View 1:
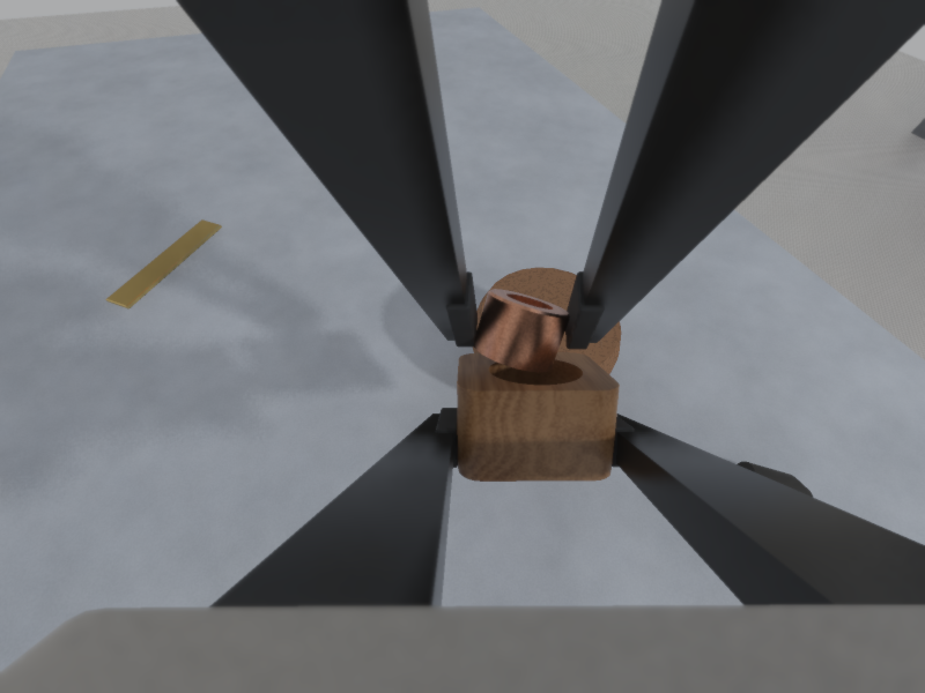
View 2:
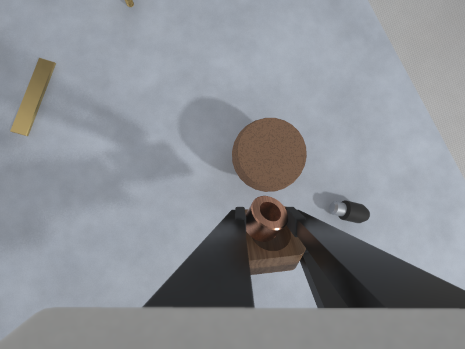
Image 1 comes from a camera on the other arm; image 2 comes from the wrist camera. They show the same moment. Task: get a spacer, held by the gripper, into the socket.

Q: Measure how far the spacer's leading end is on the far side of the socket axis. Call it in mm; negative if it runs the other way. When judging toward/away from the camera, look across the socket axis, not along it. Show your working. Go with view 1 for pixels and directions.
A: View 1: leading end at [512, 354], socket at [534, 369]
View 2: leading end at [260, 224], socket at [270, 231]
Let g be the gap along the axis, d the offset away from view 1's camera, and s the offset to the right in view 1
s ≈ -6.1 mm
In view 1 it looks 3.8 mm out along the axis: 0.96 g + 0.29 d + 0.01 s = 3.8
In view 2 it looks 2.5 mm out along the axis: 0.51 g + 0.82 d + 0.24 s = 2.5
Solving: g = 3.2 mm, d = 2.9 mm
Answer: 2.9
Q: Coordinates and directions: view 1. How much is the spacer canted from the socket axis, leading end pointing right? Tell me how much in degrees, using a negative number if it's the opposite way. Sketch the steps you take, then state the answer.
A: Leading end at [512, 354]
10 mm back along its center line: [523, 319]
If it were straight, that would be at [513, 318]
The difference has a component of 10.6 px right
At about 3.83 px/mm, that's 10.6 / 3.83 = 2.8 mm
Its tail end leans asin(2.8 / 10) = 16° that way, so its leading end points left
Answer: -16
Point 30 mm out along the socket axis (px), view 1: [539, 252]
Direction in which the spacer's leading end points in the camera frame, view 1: [-0.26, 0.92, 0.30]
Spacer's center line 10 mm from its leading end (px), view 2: [266, 216]
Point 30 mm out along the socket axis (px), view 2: [277, 201]
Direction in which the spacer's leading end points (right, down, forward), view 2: [-0.26, 0.65, 0.71]
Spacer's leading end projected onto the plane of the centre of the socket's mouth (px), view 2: [260, 227]
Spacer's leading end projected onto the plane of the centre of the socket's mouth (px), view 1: [511, 366]
